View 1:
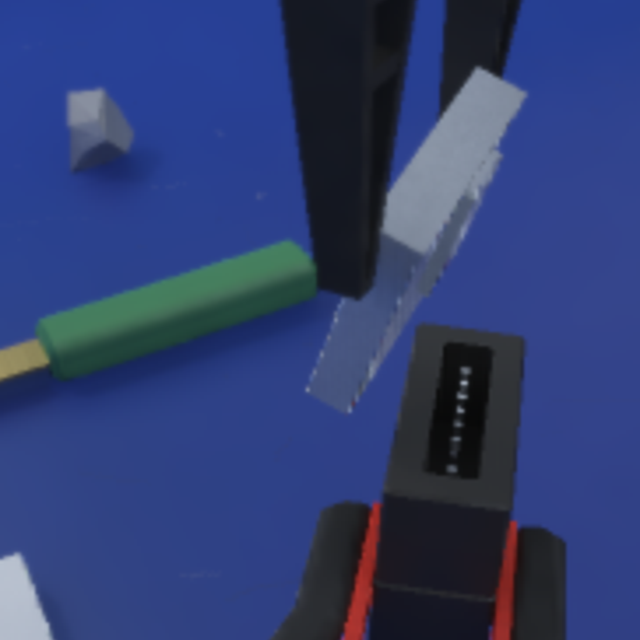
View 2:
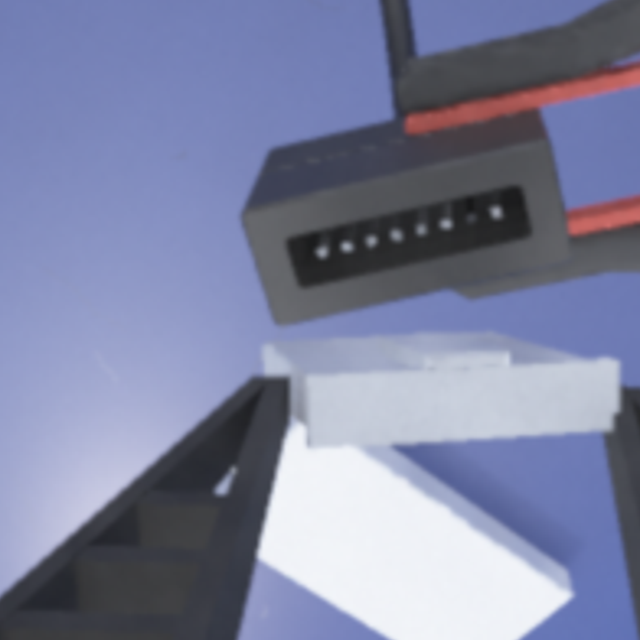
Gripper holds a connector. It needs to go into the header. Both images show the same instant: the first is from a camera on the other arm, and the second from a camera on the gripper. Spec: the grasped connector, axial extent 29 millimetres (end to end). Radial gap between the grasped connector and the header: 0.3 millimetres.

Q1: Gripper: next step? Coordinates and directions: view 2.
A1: Tilt the connector's tail end 13.8° to the left and 18.4° away from the viewer, pivoting on its leading end. Roll it 15.0° anticlockwise, as seen from its tail end. Move the connector 0.0016 m to the right and 0.0113 m toward the viewer. Then push it straight in.
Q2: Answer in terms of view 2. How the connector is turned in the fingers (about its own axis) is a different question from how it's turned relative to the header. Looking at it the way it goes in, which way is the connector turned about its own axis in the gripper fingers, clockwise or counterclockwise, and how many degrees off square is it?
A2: 2.7° counterclockwise
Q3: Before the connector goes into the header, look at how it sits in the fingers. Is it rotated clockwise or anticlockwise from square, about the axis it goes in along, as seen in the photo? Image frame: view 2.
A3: It's rotated anticlockwise from square.
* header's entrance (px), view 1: (460, 406)
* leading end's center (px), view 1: (374, 329)
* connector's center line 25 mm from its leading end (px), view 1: (439, 182)
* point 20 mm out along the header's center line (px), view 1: (483, 244)
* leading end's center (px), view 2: (382, 361)
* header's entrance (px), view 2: (408, 237)
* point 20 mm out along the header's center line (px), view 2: (404, 313)
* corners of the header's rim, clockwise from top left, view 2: (282, 237), (522, 182), (534, 237), (299, 290)
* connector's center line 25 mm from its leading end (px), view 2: (453, 396)
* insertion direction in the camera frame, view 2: [-0.02, -0.44, 0.90]
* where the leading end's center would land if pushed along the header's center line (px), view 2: (383, 343)
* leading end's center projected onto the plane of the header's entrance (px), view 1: (371, 364)
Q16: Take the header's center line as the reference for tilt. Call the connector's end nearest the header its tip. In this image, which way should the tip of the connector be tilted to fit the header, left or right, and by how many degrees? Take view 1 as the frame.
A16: Right, 11.6 degrees
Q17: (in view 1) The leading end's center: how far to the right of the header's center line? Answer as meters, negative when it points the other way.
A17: -0.0099
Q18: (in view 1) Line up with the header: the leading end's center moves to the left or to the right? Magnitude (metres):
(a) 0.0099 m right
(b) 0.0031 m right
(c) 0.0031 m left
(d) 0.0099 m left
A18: a
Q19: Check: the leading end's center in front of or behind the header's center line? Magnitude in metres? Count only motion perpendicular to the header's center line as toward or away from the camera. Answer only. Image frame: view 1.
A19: behind, 0.0056 m
